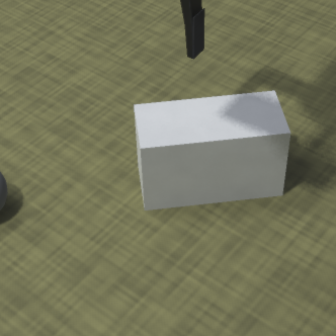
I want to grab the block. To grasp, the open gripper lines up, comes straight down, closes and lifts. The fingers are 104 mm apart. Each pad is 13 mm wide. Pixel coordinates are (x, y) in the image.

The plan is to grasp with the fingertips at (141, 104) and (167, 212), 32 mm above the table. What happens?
It's held firmly, and lifts cleanly.
